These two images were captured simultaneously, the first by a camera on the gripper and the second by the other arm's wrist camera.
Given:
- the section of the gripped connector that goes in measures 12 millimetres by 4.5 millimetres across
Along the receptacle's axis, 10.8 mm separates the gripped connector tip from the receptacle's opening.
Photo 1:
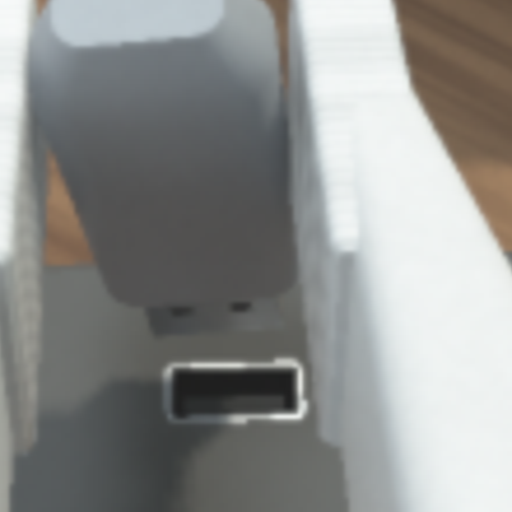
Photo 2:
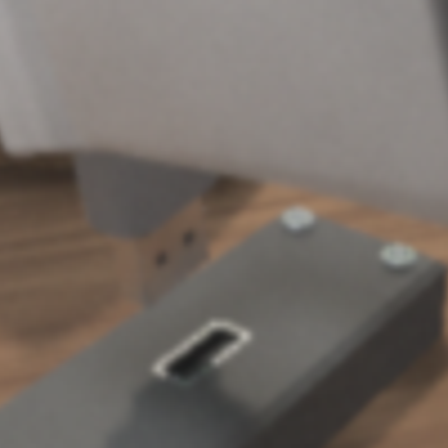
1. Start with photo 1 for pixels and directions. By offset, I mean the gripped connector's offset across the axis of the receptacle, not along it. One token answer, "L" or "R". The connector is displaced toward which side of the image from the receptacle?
L
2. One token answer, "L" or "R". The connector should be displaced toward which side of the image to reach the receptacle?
R
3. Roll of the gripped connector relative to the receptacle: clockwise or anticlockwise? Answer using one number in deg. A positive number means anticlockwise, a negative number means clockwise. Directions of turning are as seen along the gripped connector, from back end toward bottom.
0
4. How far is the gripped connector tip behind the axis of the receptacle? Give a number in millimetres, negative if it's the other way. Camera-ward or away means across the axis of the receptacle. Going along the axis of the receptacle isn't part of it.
+3.6
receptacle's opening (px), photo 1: x=234, y=391
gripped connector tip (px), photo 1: x=217, y=310
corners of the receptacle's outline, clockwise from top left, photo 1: x=169, y=368, x=296, y=365, x=300, y=414, x=170, y=418
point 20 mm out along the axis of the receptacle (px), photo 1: x=238, y=308
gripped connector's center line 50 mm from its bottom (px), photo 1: x=140, y=13
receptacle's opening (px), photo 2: x=202, y=352
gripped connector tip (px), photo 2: x=167, y=278
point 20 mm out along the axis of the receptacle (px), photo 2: x=195, y=219
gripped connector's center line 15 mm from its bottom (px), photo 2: x=150, y=179
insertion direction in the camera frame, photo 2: [-0.01, 0.84, 0.54]
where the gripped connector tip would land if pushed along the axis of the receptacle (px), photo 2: x=172, y=347
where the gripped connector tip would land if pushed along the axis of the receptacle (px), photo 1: x=215, y=354
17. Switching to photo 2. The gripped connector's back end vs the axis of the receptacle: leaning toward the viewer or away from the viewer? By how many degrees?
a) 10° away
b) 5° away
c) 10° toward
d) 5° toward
d
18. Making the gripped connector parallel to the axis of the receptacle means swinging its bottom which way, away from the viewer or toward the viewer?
toward
